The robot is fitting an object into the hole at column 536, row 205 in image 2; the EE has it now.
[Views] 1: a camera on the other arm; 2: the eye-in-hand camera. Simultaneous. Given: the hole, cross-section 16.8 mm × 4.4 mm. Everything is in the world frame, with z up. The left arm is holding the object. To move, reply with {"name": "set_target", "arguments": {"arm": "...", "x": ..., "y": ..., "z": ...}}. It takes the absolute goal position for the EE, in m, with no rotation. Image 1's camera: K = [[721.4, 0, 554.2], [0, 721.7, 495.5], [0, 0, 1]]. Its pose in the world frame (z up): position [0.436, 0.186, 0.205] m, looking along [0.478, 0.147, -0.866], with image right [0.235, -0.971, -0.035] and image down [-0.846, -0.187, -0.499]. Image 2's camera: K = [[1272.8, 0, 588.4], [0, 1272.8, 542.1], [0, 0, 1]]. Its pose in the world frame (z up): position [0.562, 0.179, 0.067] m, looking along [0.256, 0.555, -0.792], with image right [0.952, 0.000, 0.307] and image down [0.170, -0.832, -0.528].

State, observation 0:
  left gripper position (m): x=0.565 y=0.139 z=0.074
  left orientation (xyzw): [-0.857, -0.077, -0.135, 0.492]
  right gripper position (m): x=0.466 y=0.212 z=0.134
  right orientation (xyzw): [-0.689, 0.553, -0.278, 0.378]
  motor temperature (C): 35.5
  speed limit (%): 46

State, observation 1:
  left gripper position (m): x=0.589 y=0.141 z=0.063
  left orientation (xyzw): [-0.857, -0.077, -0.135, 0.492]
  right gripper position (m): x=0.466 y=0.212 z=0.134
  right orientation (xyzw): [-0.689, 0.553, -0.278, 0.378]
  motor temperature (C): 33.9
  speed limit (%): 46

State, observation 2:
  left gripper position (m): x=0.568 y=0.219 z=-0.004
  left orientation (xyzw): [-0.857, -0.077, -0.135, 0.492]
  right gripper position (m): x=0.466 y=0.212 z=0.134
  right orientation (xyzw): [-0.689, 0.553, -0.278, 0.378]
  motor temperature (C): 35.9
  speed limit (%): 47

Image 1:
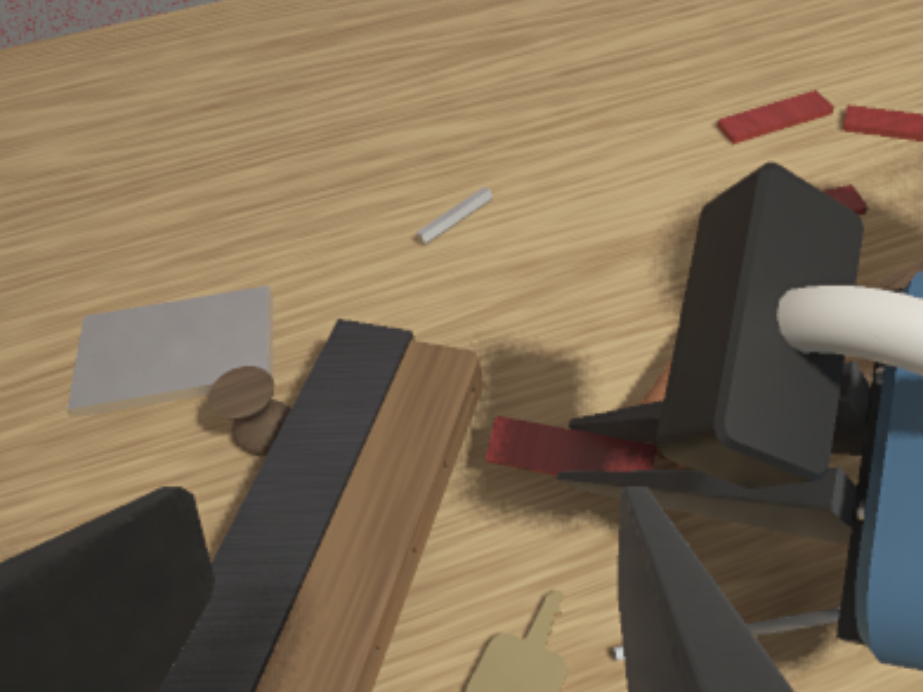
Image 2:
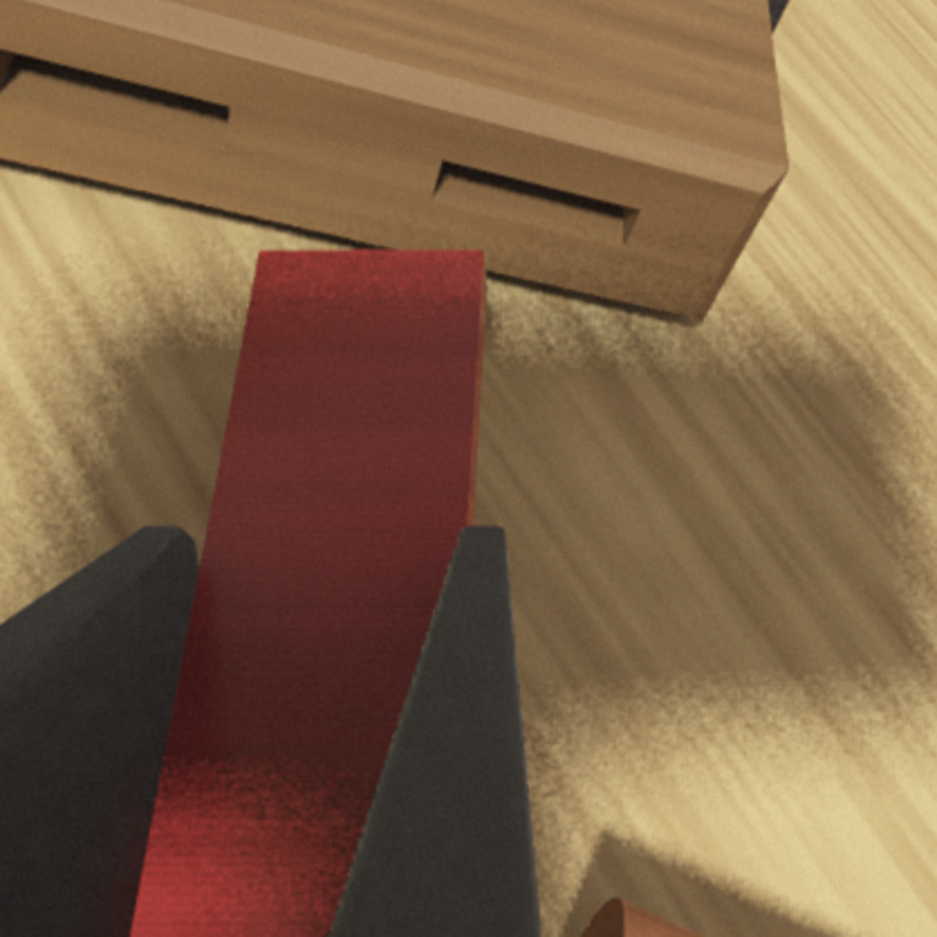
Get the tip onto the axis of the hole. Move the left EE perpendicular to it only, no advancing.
{"name": "set_target", "arguments": {"arm": "left", "x": 0.580, "y": 0.219, "z": -0.006}}

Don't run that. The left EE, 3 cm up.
{"name": "set_target", "arguments": {"arm": "left", "x": 0.568, "y": 0.219, "z": 0.026}}
